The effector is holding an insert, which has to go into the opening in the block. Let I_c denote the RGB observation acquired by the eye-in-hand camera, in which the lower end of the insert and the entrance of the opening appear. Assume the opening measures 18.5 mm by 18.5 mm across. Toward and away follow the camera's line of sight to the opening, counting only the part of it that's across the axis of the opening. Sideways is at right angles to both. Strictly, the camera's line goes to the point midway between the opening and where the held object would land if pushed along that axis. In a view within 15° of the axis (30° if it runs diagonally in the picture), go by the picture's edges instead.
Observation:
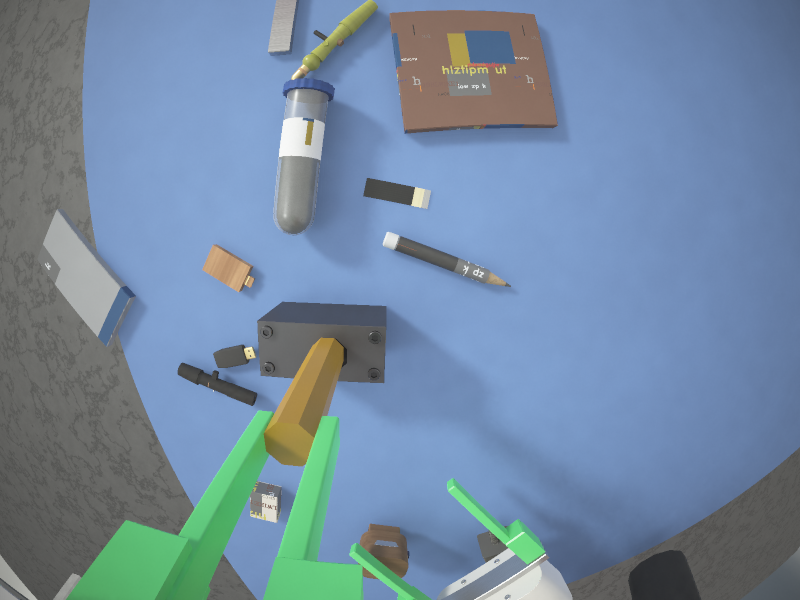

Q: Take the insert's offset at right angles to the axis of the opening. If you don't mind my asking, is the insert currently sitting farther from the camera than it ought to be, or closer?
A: closer
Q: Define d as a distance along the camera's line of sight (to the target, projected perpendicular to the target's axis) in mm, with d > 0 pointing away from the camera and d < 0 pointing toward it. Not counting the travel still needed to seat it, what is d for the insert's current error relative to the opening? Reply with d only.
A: -1.2
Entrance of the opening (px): (329, 355)
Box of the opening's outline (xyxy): [311, 338, 347, 372]
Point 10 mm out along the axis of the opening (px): (326, 362)
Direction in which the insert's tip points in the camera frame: [-0.04, -0.21, 0.98]
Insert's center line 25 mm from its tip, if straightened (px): (319, 371)
